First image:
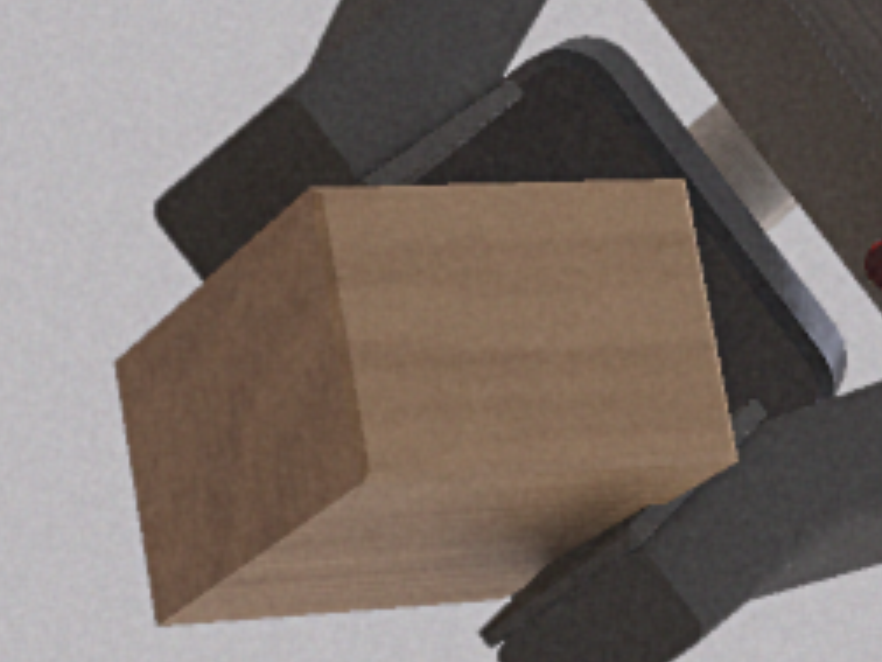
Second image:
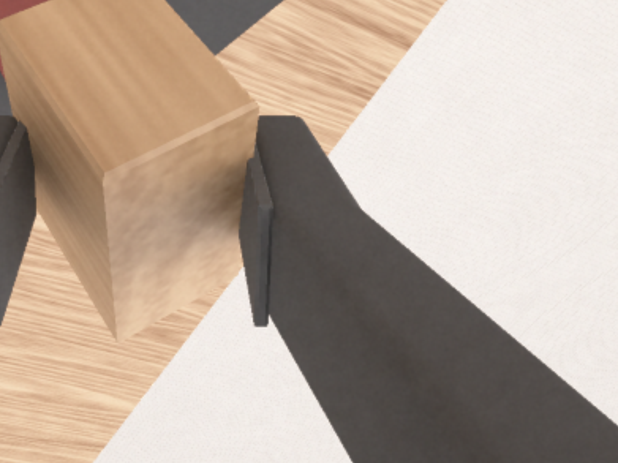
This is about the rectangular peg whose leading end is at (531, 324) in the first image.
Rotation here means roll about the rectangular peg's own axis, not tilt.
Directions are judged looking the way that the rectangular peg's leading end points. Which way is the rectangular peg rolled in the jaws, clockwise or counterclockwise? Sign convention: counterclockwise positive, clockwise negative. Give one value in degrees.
31
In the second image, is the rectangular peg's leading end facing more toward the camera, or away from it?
away
